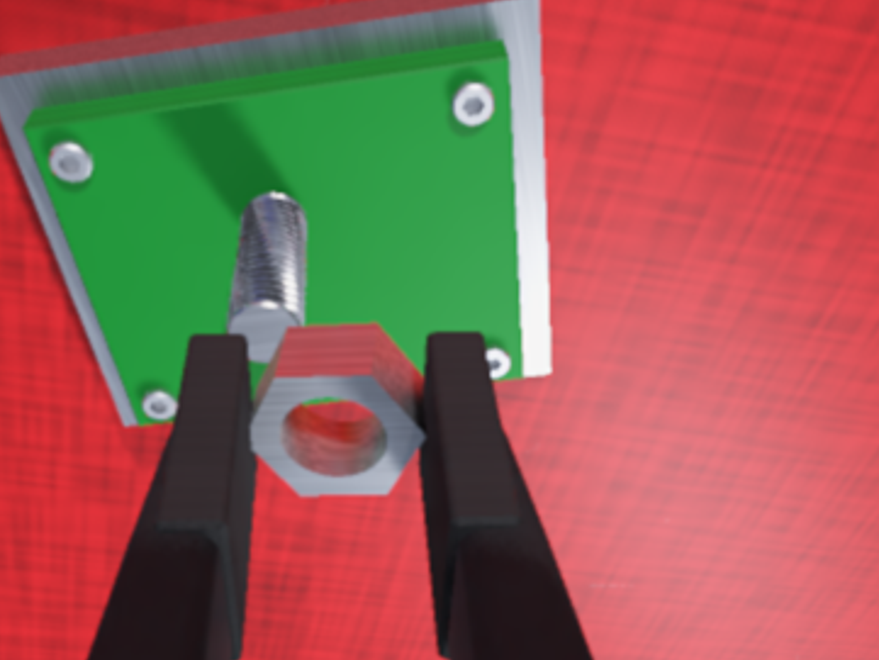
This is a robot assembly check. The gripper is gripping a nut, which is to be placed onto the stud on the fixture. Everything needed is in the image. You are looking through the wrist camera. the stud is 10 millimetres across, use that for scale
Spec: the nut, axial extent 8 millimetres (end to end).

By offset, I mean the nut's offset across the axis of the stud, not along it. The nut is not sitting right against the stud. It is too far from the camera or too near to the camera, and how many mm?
Too near to the camera, by 9.0 mm.
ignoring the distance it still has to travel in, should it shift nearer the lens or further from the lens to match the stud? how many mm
further from the lens, 9.0 mm
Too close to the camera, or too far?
Too close.
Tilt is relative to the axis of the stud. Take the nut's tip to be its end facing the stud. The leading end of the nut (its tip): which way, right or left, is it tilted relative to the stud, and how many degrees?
Right, 6°
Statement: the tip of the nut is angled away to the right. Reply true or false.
true
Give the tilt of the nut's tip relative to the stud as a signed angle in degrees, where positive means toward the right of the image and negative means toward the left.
+6°
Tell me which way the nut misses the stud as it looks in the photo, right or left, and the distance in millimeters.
Right, 9.2 millimeters
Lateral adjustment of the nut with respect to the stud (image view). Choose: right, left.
Left
